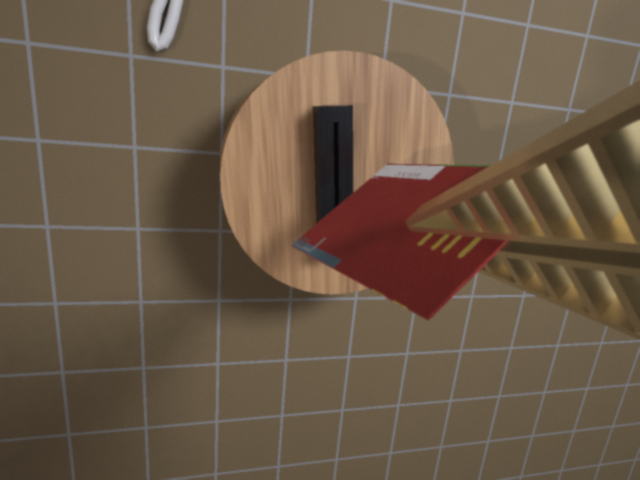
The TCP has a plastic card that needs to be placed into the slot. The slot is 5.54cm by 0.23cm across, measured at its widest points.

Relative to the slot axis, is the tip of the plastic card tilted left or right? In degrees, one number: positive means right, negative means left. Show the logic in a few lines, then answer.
Tip at [341, 203]
30 mm back along its center line: [379, 212]
If it were straight, that would be at [365, 221]
The difference has a component of 15.2 px right
At about 2.73 px/mm, that's 15.2 / 2.73 = 5.6 mm
Its back end leans asin(5.6 / 30) = 11° that way, so its tip points left
Final answer: -11
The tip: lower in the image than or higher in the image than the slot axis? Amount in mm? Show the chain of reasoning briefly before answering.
Tip at [341, 203], slot at [336, 185]
Gap along the axis ≈ 21.1 mm
Pushed straight in, it lands at [328, 194]
Its miss has a component of 9.1 px down in the image
Scale that way ≈ 2.18 px/mm
Offset = 9.1 / 2.18 = 4.2 mm
Final answer: lower, 4.2 mm
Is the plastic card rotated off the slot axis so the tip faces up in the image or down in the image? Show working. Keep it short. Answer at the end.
Tip at [341, 203]
30 mm back along its center line: [379, 212]
If it were straight, that would be at [365, 221]
The difference has a component of 7.7 px up in the image
At about 2.82 px/mm, that's 7.7 / 2.82 = 2.7 mm
Its back end leans asin(2.7 / 30) = 5° that way, so its tip points down in the image
Final answer: down
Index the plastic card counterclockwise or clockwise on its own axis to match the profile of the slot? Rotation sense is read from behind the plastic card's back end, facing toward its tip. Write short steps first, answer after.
Across its tip, its midline runs from [294, 243] to [385, 166]
Matched to the slot, that would run from [343, 263] to [338, 139]
So it's rolled about 57° clockwise
Final answer: counterclockwise
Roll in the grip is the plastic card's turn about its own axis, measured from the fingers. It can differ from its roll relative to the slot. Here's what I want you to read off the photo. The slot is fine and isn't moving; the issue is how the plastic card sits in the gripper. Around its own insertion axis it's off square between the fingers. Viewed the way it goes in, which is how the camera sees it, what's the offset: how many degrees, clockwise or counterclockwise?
2 degrees clockwise
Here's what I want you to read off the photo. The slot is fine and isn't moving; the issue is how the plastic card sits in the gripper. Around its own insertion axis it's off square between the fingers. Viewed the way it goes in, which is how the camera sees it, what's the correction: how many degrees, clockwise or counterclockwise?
2 degrees counterclockwise
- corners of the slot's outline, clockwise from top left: [333, 122], [338, 121], [339, 242], [335, 243]
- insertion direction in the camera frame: [-0.24, -0.30, 0.92]
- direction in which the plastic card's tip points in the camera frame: [-0.42, -0.19, 0.89]
